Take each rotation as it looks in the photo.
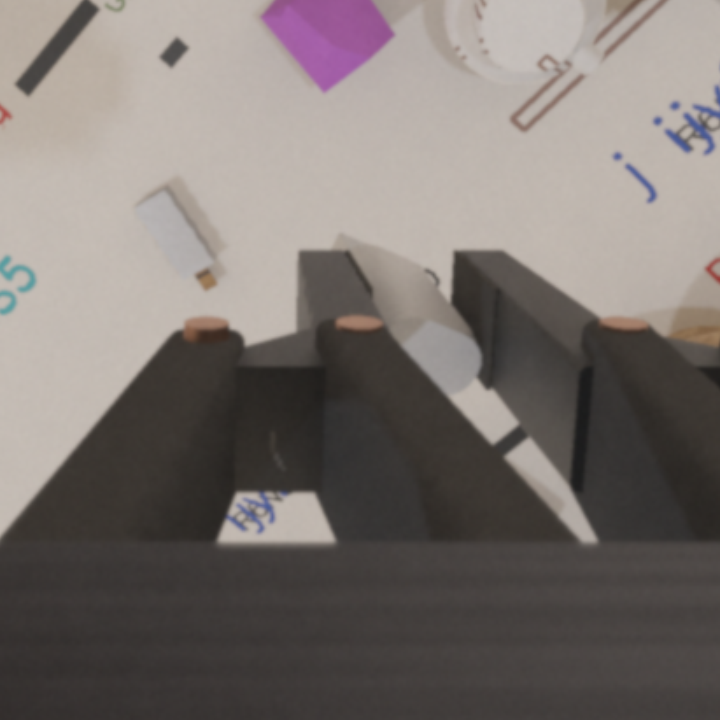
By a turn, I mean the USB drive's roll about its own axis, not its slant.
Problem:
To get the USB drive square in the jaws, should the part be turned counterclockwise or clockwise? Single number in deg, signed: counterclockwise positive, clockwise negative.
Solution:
24
